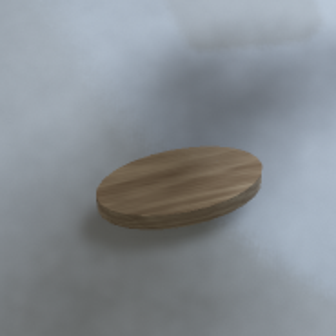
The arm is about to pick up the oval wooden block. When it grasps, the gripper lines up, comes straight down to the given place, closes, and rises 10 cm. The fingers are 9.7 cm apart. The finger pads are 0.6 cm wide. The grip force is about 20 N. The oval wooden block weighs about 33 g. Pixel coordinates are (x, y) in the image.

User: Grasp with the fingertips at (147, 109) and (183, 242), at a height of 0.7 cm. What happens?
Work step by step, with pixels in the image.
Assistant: Way in: clear.
The fingers overlap it by 0.9 cm from their tips.
Width at the pads: 4.2 cm
Once gripped, the pads press on it head-on.
Weight: about 33 g
Center of mass: (179, 187), 0.7 cm horizontally from the middle of where it's gripped
The pads can hold that.
Answer: It's held firmly, and lifts cleanly.
